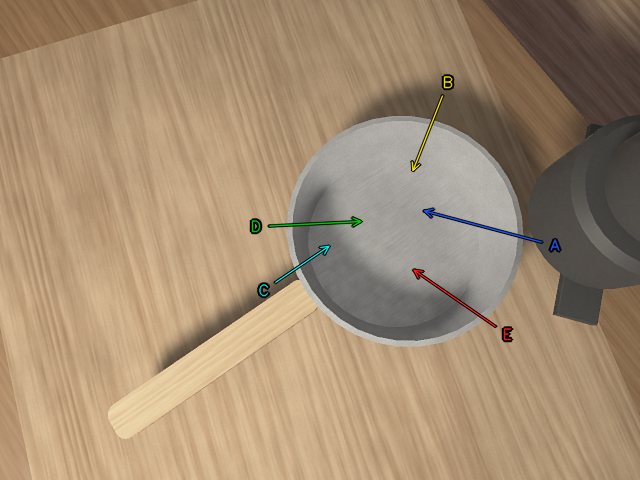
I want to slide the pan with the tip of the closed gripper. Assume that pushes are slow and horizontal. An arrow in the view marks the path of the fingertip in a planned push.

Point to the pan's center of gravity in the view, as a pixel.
(385, 244)

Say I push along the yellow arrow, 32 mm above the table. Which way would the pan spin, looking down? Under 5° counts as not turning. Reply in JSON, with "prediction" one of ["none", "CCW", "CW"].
{"prediction": "none"}
